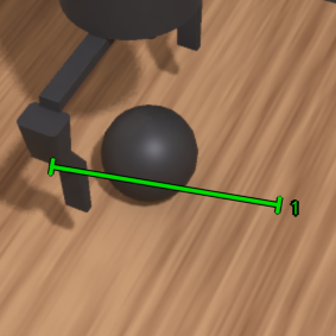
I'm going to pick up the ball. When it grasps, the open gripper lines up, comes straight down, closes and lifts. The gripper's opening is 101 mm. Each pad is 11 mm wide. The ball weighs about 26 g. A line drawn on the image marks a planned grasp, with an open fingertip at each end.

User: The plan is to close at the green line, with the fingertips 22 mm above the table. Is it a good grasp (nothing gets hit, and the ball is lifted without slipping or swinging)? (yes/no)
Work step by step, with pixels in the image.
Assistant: Open fingertips: [51, 166] and [278, 205]
Way in: clear.
The fingers overlap it by 17 mm from their tips.
They only catch its edge, so the first finger pushes it aside.
Answer: no
